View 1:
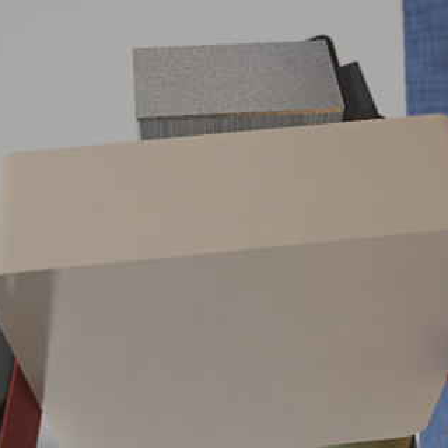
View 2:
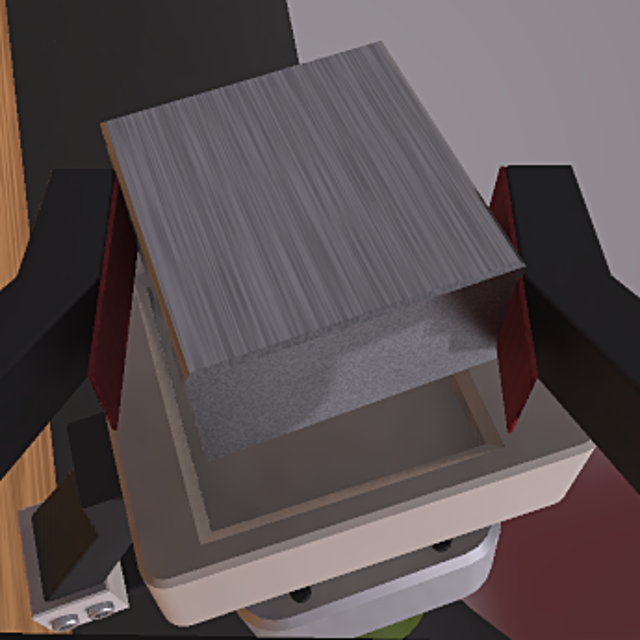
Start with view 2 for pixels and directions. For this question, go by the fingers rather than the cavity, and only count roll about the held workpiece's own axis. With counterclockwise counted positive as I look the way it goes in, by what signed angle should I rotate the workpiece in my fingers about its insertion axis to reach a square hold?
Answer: -20.7°
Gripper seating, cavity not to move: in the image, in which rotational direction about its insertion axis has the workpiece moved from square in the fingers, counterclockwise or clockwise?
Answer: Counterclockwise
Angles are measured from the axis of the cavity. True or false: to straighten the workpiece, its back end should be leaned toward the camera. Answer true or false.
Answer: true
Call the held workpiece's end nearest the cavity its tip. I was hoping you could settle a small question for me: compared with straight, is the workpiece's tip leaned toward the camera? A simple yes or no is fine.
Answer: Yes
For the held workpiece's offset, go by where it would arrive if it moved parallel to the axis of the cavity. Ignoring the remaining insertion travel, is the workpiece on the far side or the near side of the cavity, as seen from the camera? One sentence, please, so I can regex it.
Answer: It is on the near side.
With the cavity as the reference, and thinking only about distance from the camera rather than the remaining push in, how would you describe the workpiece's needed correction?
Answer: Further from the camera
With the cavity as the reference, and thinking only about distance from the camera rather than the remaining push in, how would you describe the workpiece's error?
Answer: Closer to the camera than the target
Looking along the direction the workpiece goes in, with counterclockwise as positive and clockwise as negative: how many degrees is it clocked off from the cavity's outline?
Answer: 2.6°
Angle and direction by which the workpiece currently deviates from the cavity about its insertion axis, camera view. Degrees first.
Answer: 2.6° counterclockwise
